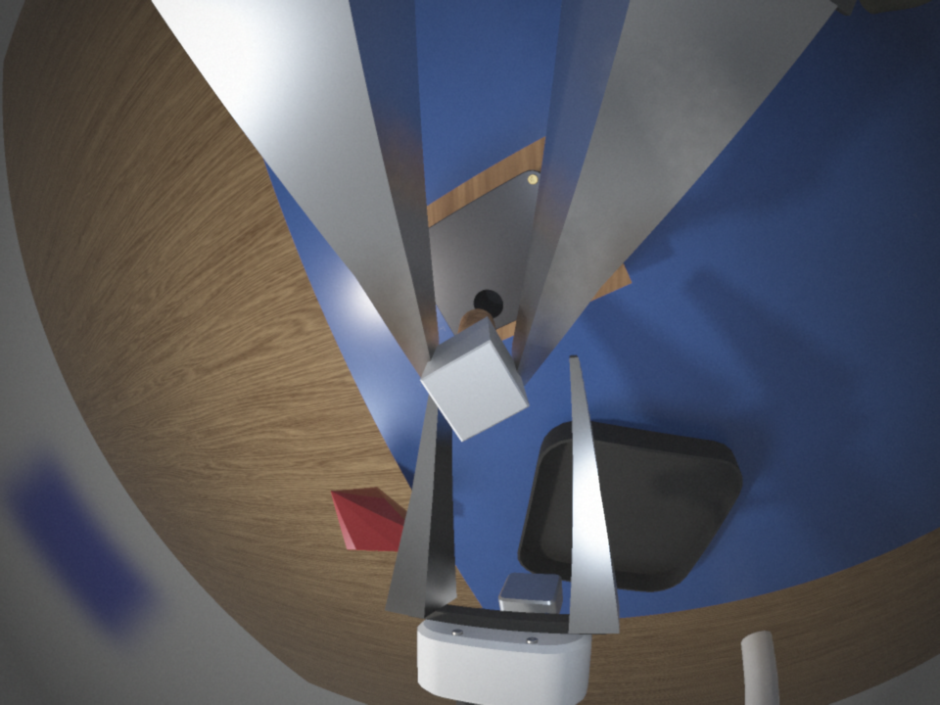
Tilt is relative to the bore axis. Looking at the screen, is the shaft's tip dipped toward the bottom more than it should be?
Yes

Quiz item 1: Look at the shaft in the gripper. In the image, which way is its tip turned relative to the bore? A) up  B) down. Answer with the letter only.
B

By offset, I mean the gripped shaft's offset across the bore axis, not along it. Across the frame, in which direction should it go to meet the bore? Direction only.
left

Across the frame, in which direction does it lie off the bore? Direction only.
right

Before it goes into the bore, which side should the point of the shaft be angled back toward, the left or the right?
It should be angled back toward the right.

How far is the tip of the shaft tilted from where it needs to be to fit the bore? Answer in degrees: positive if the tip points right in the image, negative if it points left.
-15°

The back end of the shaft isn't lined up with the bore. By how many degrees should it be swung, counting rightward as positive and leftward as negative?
-15°
